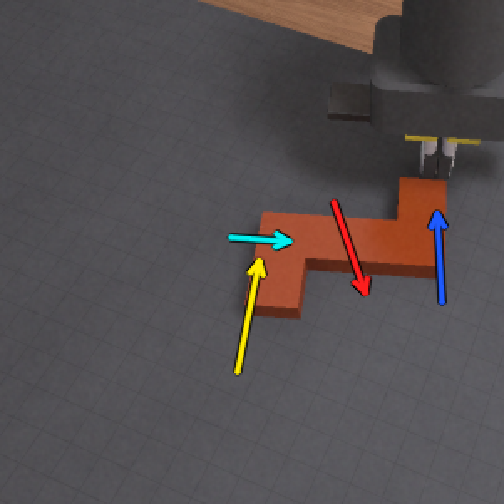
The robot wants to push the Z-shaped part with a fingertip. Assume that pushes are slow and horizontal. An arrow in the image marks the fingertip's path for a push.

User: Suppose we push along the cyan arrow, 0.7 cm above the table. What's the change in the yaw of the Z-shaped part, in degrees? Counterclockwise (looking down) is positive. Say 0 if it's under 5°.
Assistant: 0
